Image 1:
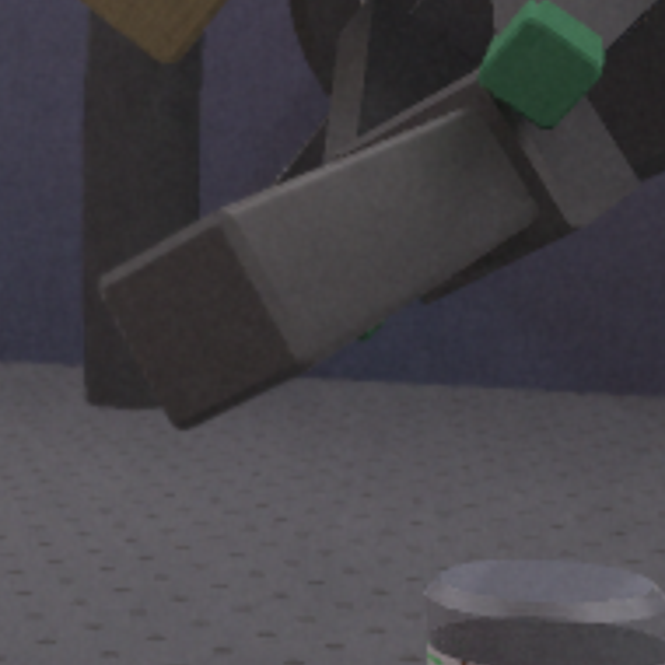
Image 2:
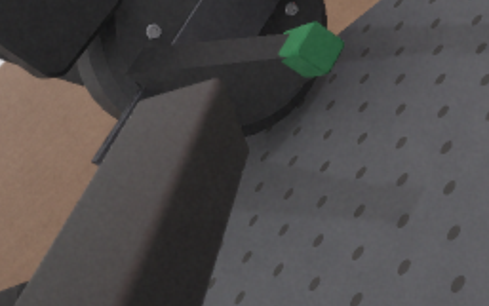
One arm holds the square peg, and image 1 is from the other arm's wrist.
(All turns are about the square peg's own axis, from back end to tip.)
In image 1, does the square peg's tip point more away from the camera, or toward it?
toward

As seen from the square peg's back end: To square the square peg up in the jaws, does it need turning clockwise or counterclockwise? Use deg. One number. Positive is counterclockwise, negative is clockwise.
-20

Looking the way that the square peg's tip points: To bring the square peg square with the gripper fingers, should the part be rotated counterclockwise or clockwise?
clockwise
